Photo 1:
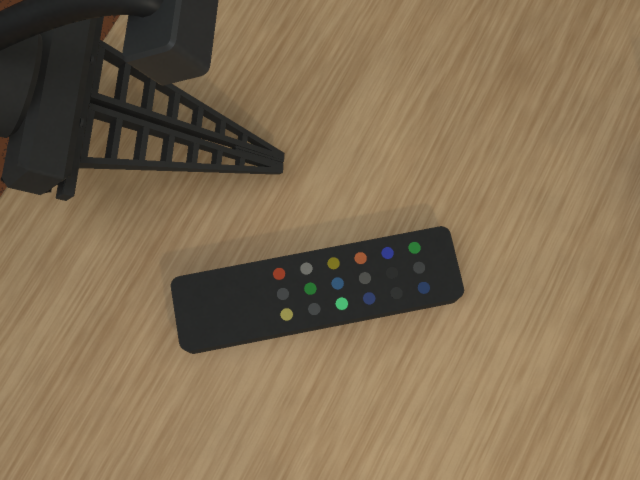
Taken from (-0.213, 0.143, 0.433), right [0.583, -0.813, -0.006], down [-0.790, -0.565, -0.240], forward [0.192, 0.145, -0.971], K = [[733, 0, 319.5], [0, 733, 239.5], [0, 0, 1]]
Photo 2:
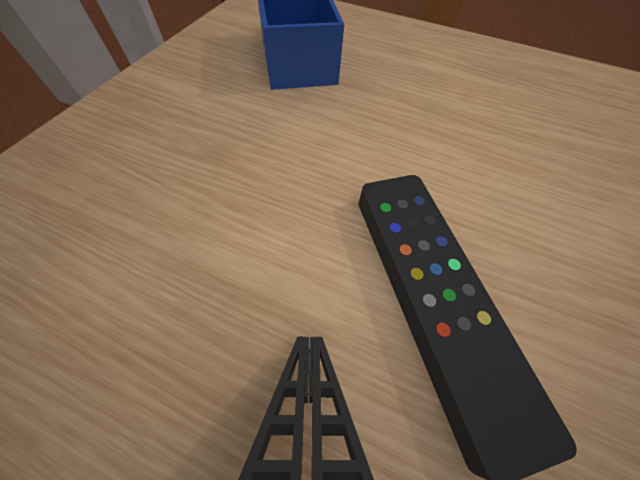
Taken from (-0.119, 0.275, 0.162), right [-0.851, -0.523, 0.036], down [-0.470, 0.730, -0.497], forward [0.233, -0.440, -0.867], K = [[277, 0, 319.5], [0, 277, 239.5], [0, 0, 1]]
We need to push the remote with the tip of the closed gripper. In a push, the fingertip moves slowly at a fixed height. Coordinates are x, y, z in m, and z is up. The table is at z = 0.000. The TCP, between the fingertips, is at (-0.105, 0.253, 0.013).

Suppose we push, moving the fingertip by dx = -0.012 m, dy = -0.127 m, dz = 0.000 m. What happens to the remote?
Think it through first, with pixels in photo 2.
The push goes from (309, 339) to (420, 189).
In photo 2, it goes mostly up.
The center of mass is at (439, 293).
The push's line passes left of the center of mass.
Pushing up, left of the center of mass, turns it clockwise.
Answer: It slides, and turns clockwise by about 25° (seen from above).

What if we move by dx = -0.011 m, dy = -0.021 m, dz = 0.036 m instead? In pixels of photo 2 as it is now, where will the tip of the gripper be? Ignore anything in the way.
(358, 294)
